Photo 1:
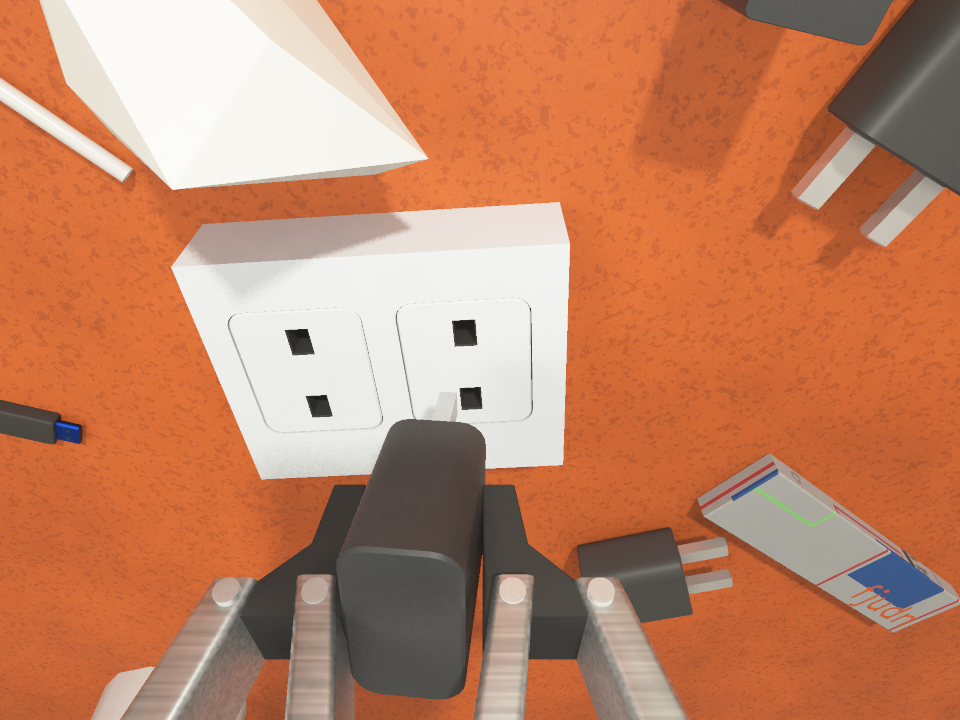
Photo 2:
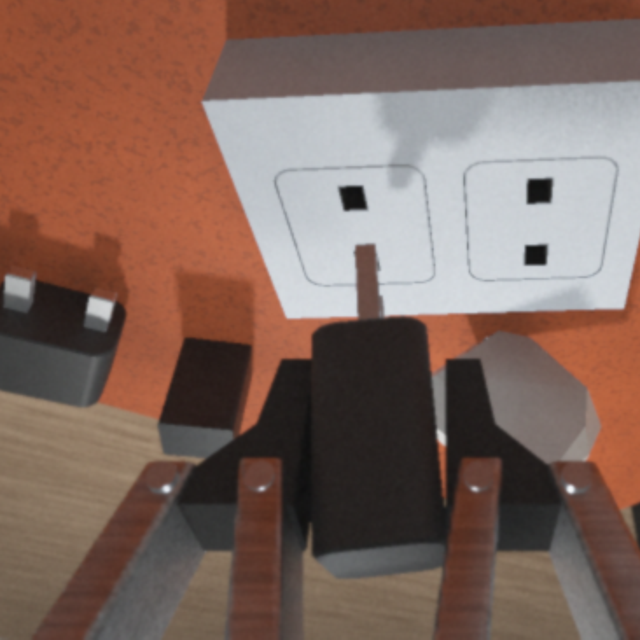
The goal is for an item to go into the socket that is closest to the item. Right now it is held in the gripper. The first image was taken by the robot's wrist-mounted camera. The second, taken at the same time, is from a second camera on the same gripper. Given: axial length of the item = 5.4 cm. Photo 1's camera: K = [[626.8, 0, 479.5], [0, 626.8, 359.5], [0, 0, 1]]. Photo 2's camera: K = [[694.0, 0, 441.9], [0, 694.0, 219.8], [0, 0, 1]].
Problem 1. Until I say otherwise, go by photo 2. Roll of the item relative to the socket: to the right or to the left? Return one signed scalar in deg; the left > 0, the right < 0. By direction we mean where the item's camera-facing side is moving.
-4

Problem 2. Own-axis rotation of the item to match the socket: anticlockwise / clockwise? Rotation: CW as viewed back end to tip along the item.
Anticlockwise

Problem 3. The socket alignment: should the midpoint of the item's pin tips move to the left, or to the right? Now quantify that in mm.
3.3 mm left

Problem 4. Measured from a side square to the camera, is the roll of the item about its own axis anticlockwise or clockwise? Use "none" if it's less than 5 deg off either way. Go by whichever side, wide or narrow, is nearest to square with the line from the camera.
none

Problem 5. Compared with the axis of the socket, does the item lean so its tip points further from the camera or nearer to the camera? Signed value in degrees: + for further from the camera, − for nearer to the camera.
-9

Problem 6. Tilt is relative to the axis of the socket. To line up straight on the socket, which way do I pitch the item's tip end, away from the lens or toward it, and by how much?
Away from the lens, 9°

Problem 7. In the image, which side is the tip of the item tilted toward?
Left

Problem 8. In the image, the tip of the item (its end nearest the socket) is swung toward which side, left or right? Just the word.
left

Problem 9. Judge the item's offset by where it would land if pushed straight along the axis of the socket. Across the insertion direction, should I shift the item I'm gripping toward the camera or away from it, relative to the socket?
I should shift it away from the camera.

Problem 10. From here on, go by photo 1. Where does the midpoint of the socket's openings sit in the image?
(468, 367)

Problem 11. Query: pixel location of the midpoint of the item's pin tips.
(449, 440)

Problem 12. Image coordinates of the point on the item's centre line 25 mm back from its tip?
(432, 511)

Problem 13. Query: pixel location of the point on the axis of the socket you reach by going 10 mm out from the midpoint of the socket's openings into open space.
(467, 393)

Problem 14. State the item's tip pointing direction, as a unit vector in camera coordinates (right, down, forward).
[0.10, -0.48, 0.87]

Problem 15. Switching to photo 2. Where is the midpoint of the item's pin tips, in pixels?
(370, 277)

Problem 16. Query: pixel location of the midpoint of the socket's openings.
(360, 231)

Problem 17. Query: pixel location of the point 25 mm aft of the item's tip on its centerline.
(376, 393)

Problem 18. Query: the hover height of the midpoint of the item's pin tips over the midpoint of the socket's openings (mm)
19.3

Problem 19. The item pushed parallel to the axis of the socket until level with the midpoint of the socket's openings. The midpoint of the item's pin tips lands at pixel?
(377, 210)

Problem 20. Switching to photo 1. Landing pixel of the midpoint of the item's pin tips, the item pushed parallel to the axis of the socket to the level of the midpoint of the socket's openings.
(451, 388)

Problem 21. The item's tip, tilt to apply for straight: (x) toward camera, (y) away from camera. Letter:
x
